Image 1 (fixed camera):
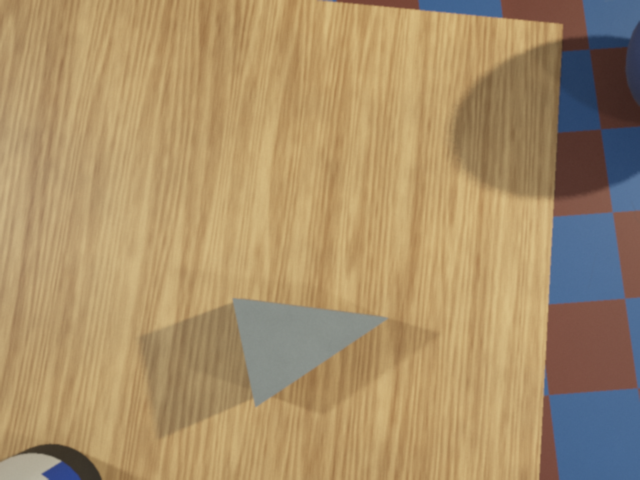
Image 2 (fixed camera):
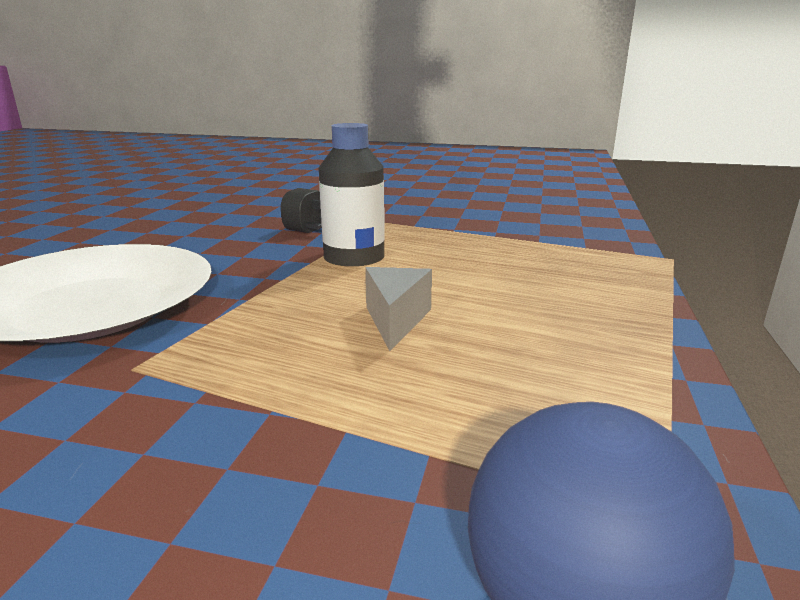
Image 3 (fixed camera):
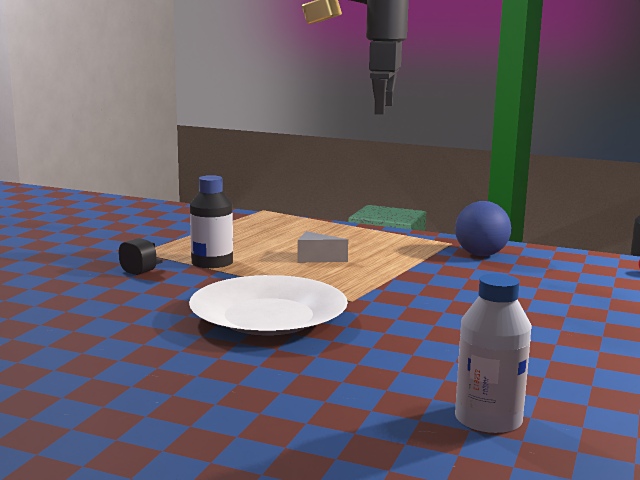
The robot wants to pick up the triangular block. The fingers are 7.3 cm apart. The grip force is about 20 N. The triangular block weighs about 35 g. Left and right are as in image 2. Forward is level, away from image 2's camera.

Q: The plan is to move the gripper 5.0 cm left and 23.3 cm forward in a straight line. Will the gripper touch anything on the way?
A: No
